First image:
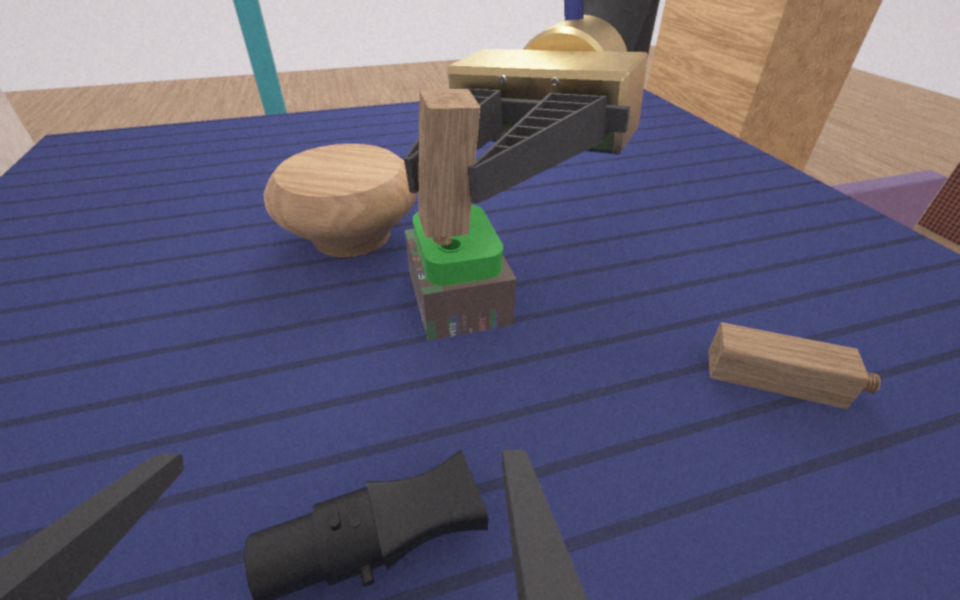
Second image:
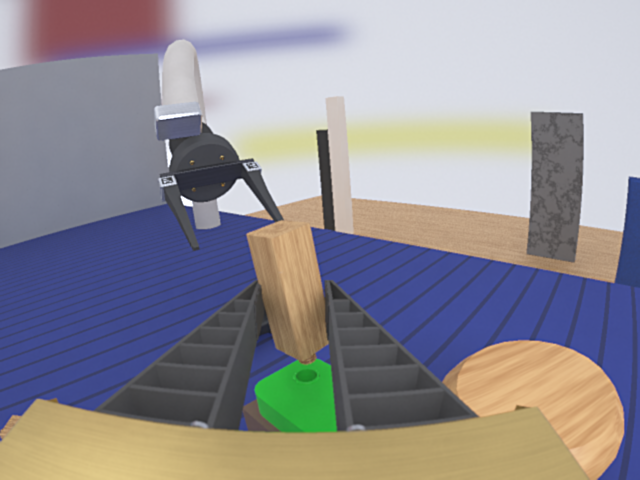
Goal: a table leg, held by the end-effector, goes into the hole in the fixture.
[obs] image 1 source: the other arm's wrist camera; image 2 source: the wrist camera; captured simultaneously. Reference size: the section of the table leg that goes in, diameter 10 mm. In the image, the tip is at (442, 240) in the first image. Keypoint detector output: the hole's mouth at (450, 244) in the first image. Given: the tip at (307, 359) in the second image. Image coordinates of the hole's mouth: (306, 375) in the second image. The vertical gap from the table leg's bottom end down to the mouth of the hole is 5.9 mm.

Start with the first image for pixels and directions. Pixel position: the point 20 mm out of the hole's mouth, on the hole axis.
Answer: (449, 211)

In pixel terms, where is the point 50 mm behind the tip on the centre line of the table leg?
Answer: (446, 150)

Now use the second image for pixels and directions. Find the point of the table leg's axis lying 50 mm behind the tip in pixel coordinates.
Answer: (287, 275)

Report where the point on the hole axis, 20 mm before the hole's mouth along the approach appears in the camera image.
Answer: (302, 344)

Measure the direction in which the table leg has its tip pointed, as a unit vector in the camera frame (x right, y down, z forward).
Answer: [0.18, 0.94, 0.28]

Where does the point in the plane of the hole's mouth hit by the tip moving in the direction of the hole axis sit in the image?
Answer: (308, 368)

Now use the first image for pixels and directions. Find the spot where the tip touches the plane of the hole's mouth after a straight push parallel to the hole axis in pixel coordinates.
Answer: (442, 249)

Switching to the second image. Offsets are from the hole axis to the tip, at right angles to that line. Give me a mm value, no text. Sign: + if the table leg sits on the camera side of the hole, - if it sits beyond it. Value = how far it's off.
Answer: -6.4

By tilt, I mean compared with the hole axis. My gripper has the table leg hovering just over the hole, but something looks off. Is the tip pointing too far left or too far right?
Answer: Too far right.

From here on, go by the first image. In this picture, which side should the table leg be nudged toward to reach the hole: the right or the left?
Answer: It should be nudged toward the right.

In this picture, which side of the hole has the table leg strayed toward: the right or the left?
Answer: It has strayed toward the left.
